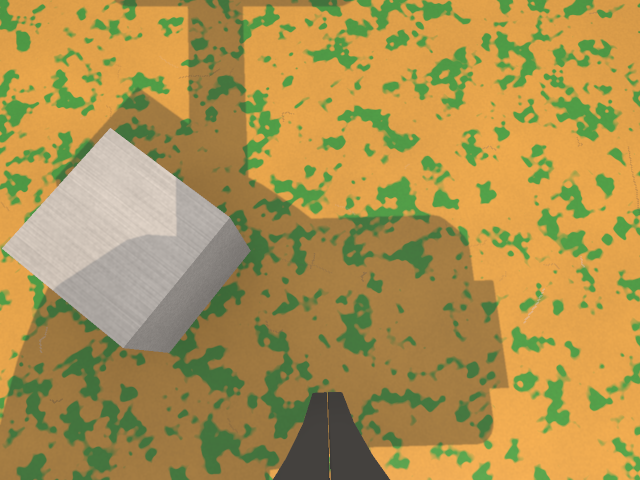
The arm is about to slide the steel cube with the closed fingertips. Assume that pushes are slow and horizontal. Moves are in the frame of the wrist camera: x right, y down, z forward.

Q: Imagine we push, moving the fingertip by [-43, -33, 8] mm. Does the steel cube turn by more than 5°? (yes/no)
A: no

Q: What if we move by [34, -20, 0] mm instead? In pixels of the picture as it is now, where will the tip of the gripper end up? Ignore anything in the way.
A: [474, 315]
